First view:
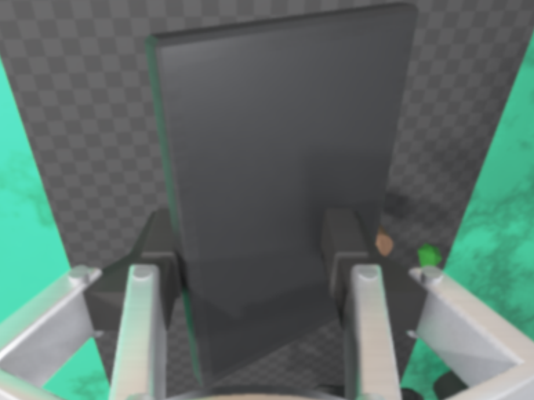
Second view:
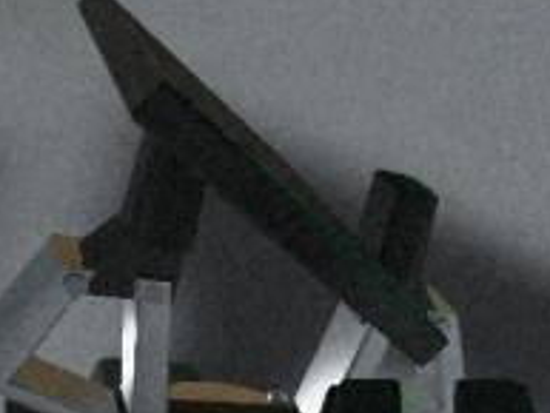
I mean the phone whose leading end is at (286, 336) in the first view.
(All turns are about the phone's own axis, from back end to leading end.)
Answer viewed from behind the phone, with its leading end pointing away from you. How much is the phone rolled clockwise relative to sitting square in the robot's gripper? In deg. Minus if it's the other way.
-31
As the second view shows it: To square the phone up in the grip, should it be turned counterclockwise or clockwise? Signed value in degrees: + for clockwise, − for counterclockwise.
-31
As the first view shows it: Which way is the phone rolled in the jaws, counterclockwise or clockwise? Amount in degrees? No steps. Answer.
counterclockwise, 31°
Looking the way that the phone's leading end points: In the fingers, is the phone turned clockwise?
no
